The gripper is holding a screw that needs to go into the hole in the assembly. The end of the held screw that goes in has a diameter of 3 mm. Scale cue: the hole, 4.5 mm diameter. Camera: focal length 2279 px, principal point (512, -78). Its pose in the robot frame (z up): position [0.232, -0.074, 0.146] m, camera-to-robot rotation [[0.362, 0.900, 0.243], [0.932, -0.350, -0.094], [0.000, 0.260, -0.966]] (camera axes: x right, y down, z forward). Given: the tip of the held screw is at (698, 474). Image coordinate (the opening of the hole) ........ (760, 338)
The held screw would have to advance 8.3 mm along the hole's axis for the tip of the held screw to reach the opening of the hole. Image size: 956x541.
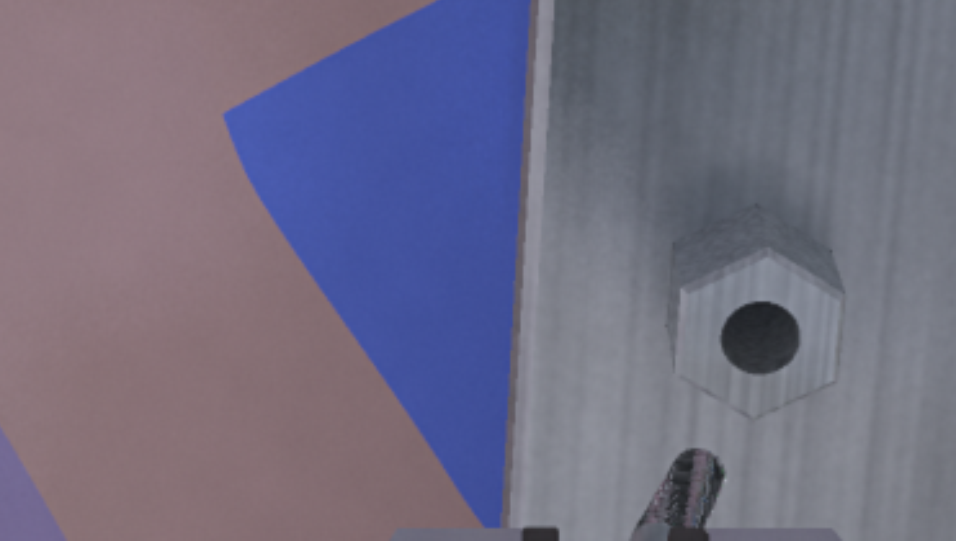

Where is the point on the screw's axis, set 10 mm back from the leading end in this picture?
(668, 532)
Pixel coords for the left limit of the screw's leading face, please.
(671, 478)
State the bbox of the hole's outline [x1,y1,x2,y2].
[720, 301, 800, 374]
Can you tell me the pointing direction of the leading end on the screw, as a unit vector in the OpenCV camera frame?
[0.23, -0.05, 0.97]
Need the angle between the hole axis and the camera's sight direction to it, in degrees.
26.1
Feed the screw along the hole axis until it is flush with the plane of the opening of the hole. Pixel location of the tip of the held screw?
(687, 402)
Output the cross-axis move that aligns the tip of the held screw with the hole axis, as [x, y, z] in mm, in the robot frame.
[-2.2, 5.3, 0.0]
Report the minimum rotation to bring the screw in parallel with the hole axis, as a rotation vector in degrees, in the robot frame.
[-8, 16, 0]
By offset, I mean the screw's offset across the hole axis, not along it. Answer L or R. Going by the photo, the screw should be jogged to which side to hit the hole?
R
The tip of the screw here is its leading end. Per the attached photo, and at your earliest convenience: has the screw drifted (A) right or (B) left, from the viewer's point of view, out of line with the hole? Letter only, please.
B
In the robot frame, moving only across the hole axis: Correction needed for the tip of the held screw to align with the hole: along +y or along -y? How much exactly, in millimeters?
5.3 mm +y
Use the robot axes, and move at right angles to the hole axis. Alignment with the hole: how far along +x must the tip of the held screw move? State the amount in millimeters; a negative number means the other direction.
-2.2
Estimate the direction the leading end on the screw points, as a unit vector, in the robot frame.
[0.27, 0.14, -0.95]
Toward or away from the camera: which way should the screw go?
Toward the camera
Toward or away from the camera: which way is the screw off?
Away from the camera
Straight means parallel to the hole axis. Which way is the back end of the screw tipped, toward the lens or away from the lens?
Toward the lens
